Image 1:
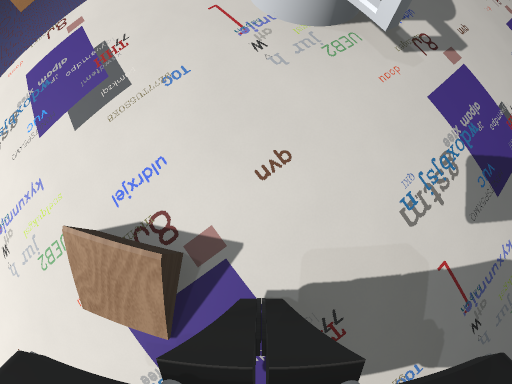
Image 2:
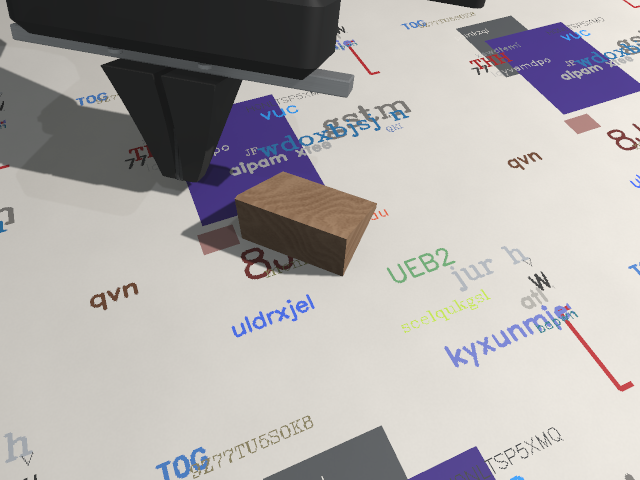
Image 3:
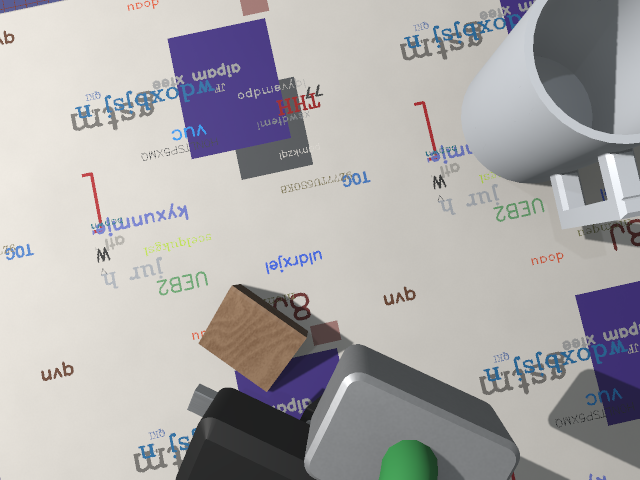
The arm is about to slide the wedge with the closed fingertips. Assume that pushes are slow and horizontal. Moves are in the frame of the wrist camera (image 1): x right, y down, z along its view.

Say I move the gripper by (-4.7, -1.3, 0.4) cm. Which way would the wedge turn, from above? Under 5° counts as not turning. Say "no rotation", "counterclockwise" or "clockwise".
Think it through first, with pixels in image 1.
The push goes from (261, 306) to (144, 265).
In image 1, it goes mostly left.
The center of mass is at (121, 274).
The push's line passes above the center of mass.
Pushing left, above the center of mass, turns it counterclockwise.
Answer: counterclockwise
